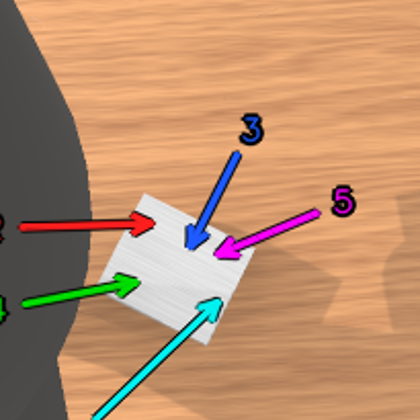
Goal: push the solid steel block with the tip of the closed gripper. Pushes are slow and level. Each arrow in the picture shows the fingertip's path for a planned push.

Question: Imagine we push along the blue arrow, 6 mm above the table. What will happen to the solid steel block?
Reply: It slides along with almost no turn.
